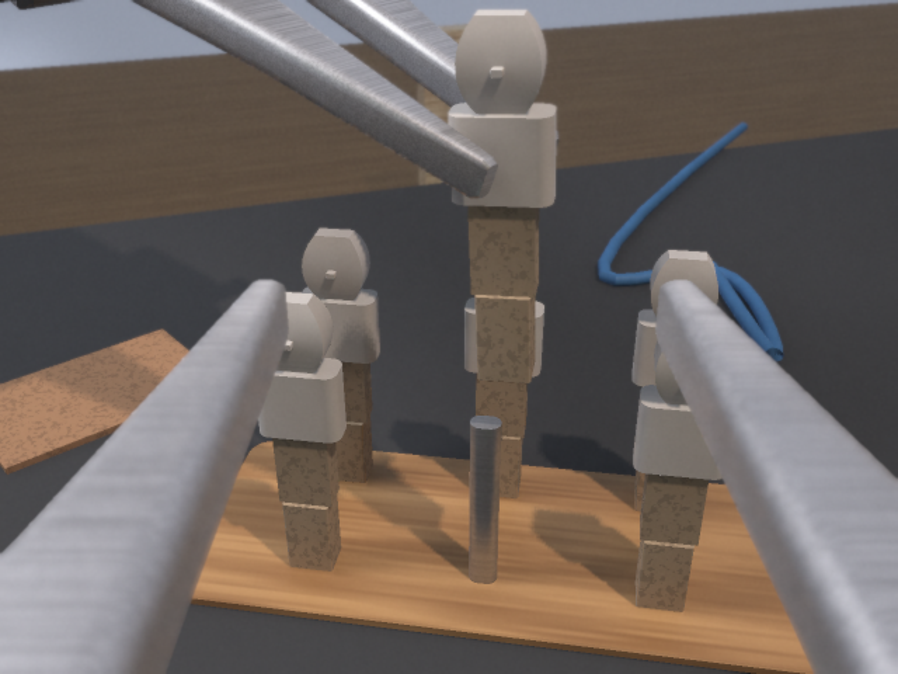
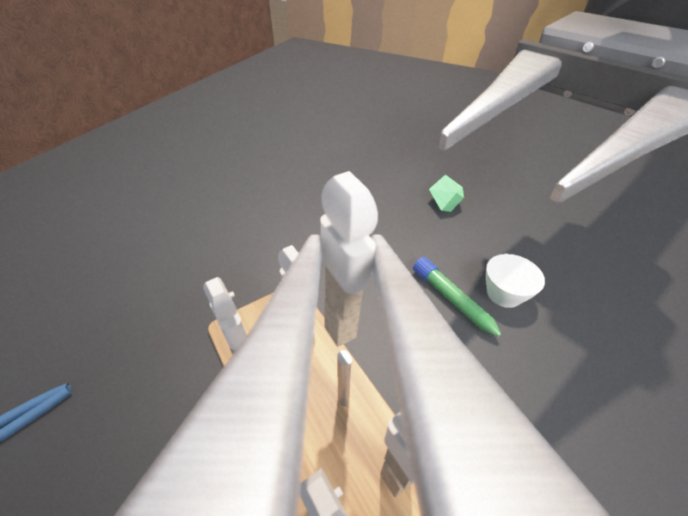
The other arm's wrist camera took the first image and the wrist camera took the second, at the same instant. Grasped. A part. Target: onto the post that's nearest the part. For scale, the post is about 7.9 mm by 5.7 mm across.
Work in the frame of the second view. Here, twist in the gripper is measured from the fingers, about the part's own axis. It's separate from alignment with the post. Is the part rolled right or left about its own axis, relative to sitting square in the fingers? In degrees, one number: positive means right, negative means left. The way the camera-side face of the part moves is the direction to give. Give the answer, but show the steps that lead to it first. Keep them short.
Across its lower end, its midline runs from (330,336) to (349,326)
Square in the fingers, that would run from (328,331) to (351,332)
So it's rolled about 31° right
So: +31
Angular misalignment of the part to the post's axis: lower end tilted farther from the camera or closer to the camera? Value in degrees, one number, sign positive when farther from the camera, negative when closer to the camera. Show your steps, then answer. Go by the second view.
If it were straight, the part would be seen about 31° from end-on
It's seen about 30° from end-on
Its rear end leans 31 - 30 = 1° closer to the camera, so its lower end points farther from the camera
So: +1
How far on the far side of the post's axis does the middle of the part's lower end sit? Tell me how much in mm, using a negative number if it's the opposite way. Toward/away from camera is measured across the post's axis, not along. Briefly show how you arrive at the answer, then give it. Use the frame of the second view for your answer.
The second view: lower end at (340,331), post at (344,357)
The first view: lower end at (506,370), post at (485,422)
Let g be the gap along the axis, d the offset away from the second view's camera, and s the offset to the right in the second view
s ≈ -2.0 mm
In the second view it looks 11.4 mm out along the axis: 0.46 g + 0.89 d + 0.01 s = 11.4
In the first view it looks 12.4 mm out along the axis: 0.82 g - 0.37 d - 0.44 s = 12.4
Solving: g = 16.1 mm, d = 4.5 mm
So: +4.5
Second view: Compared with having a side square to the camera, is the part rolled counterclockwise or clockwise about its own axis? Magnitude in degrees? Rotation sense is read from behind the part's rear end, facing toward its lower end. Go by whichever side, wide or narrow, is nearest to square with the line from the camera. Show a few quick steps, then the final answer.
Across its lower end, its midline runs from (330,336) to (349,326)
Square to the camera, that would run from (328,330) to (351,332)
So it's rolled about 35° counterclockwise
So: Counterclockwise, 35 deg
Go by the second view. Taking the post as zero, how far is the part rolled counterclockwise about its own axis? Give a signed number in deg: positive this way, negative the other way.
-2
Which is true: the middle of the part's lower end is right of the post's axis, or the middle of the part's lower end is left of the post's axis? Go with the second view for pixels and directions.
Left
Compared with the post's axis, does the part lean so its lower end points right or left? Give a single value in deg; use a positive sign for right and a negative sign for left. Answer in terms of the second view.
-2
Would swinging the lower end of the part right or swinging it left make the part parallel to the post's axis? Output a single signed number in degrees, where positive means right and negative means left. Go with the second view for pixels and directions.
+2
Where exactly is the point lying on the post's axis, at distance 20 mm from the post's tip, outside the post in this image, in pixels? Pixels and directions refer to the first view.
(487,353)
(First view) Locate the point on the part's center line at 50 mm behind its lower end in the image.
(503,171)
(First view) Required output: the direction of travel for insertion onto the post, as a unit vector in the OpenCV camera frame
[0.00, 0.87, 0.49]
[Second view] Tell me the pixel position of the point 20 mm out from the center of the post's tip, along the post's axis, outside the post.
(344,336)
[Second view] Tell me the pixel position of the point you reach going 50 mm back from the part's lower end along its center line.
(345,259)
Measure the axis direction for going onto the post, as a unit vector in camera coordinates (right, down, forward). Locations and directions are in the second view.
[0.01, 0.69, 0.73]
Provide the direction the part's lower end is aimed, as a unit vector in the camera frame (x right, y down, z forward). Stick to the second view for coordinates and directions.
[-0.03, 0.67, 0.74]
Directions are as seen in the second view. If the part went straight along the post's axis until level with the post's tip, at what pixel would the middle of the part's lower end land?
(340,349)
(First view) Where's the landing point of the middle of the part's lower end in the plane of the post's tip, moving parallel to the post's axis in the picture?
(505,425)
